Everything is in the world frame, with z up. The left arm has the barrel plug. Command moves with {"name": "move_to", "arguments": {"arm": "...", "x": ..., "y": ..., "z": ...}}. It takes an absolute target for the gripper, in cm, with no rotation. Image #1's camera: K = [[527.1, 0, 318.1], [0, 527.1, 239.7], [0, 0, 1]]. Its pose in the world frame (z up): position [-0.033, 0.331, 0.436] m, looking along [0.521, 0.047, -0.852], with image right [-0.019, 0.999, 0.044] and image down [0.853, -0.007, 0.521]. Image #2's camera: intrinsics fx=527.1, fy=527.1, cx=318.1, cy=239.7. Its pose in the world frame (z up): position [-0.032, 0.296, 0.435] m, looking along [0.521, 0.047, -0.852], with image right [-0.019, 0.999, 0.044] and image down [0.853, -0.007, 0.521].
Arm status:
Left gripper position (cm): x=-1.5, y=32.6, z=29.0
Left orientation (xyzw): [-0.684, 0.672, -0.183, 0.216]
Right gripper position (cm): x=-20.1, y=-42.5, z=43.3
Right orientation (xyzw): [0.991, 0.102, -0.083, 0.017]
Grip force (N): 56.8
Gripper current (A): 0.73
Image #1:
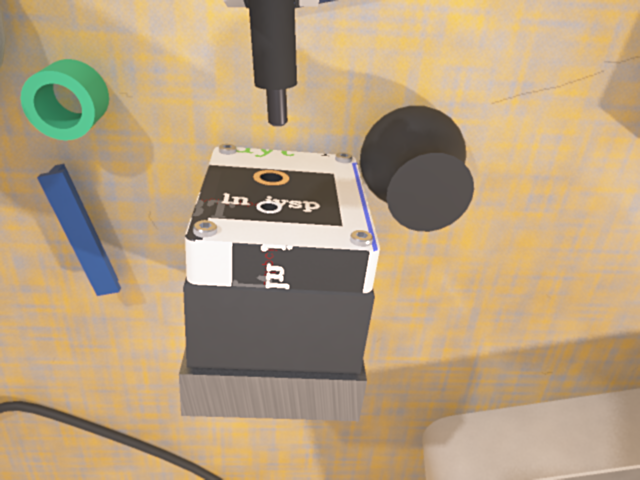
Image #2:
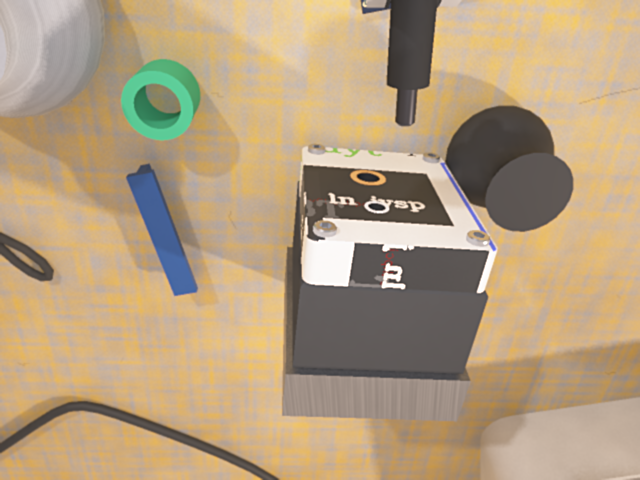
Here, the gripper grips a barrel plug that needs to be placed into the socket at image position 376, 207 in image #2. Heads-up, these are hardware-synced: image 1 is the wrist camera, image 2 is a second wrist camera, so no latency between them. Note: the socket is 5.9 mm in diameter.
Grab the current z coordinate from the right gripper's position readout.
43.3
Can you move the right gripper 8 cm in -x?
{"name": "move_to", "arguments": {"arm": "right", "x": -28.1, "y": -42.5, "z": 43.3}}
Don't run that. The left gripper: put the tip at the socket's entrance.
{"name": "move_to", "arguments": {"arm": "left", "x": 1.7, "y": 32.2, "z": 27.9}}
